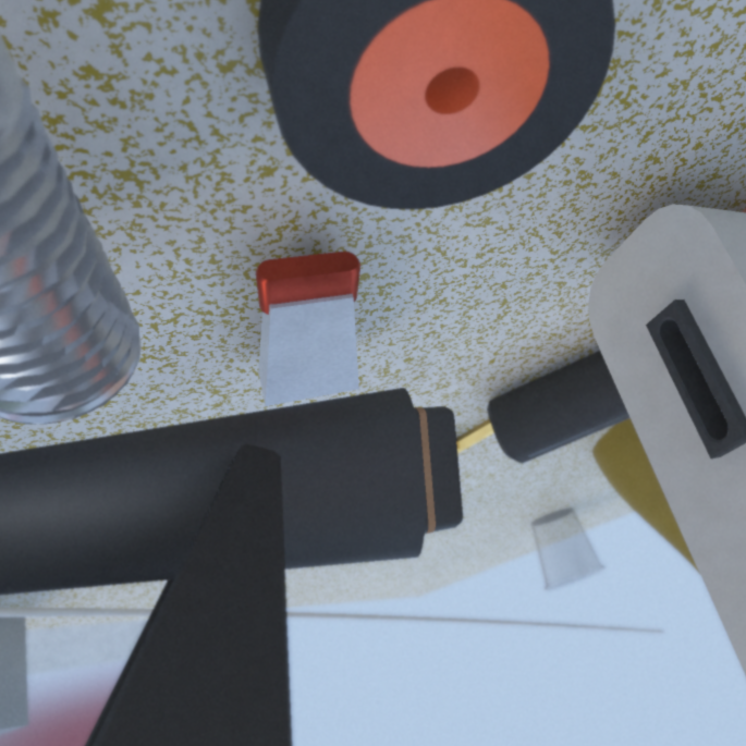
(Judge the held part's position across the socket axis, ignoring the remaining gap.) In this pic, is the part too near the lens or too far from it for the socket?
Too far
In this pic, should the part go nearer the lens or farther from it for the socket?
Nearer
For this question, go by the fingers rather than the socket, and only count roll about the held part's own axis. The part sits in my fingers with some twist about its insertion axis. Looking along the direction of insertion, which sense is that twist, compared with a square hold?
Clockwise
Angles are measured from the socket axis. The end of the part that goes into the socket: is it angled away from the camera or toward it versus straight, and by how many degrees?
Away from the camera, 4°
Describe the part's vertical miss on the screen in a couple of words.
Too far down
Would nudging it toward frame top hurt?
No
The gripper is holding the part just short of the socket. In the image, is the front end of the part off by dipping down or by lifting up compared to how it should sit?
down
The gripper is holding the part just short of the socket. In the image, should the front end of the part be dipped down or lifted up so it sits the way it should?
up
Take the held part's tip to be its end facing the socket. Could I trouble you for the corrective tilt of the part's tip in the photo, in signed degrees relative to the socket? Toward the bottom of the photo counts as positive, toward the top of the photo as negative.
-2°
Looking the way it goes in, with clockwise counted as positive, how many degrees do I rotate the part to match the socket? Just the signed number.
-22
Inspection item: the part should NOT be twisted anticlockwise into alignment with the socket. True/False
False
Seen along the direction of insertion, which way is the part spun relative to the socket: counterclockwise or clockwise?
It's spun clockwise.
